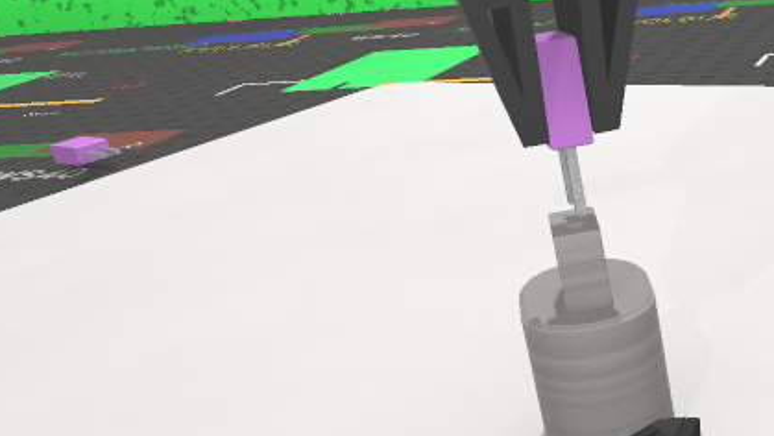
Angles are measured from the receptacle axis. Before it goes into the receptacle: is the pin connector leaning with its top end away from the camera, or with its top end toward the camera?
away

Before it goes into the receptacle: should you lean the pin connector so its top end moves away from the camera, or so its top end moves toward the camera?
toward

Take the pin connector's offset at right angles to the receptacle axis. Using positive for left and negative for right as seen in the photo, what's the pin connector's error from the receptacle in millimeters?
-1.0 mm

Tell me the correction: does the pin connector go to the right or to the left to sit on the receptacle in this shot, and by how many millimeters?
To the left, 1.0 millimeters
